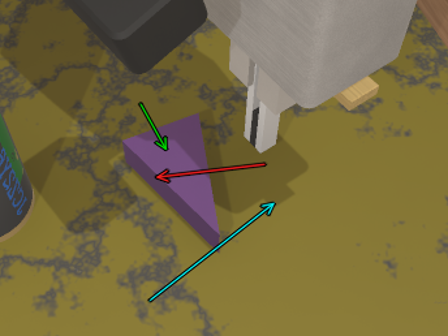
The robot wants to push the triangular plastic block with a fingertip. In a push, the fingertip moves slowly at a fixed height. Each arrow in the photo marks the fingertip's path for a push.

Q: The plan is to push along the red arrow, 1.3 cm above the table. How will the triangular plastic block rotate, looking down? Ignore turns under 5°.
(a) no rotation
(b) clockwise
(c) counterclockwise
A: b
